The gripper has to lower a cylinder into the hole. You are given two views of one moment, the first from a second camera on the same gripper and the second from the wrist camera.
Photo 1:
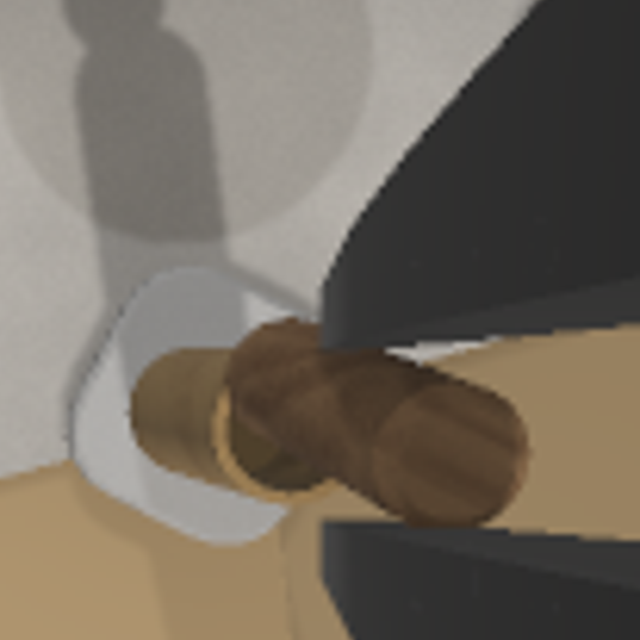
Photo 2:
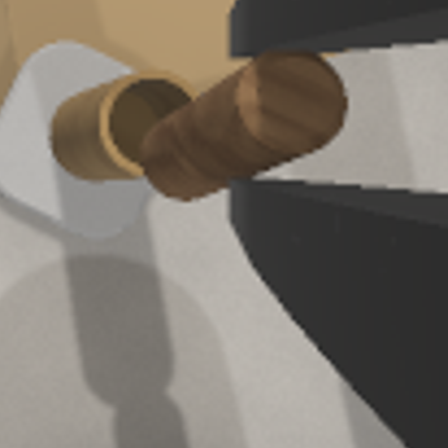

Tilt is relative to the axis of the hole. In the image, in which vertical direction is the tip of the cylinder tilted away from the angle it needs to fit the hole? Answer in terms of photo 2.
Down
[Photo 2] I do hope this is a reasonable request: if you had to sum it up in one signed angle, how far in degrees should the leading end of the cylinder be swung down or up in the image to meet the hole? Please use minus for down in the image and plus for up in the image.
+7.3°
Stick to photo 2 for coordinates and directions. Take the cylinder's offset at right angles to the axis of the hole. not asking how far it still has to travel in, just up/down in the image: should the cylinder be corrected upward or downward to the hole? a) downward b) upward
b
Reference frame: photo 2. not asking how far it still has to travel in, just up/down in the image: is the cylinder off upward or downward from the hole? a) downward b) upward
a
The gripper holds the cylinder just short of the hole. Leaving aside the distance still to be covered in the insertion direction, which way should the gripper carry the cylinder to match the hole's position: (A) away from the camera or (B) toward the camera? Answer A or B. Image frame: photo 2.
B
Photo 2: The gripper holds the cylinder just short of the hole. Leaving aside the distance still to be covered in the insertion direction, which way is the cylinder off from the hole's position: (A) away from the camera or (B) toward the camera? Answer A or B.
A
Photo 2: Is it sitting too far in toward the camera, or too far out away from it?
Too far out away from it
